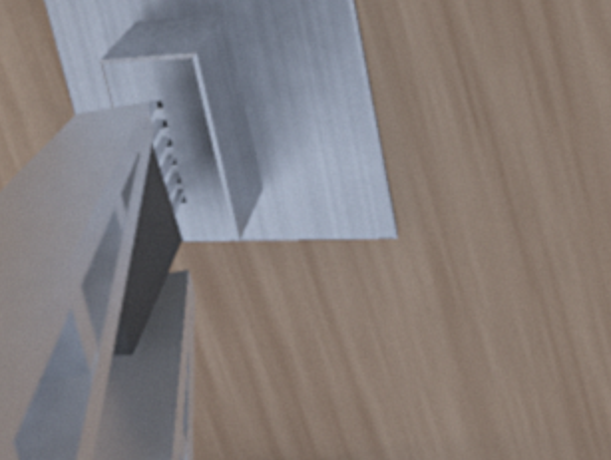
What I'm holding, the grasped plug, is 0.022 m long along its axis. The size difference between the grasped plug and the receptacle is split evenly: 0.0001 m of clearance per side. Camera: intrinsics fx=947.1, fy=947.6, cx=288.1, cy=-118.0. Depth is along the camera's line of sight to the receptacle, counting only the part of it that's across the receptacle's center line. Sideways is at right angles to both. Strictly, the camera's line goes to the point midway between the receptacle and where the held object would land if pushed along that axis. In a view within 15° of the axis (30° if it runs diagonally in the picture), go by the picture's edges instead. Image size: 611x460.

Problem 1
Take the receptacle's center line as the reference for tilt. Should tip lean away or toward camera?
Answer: away
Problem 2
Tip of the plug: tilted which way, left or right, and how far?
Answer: 4° to the left
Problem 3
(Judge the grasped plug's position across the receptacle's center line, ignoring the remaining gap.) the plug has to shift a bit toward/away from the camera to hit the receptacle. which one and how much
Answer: away, 1 mm
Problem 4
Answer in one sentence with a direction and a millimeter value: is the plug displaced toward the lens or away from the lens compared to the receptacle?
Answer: It is displaced 1 mm toward the lens.
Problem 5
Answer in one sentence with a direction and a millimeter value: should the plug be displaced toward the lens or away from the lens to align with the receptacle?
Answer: It should be displaced 1 mm away from the lens.
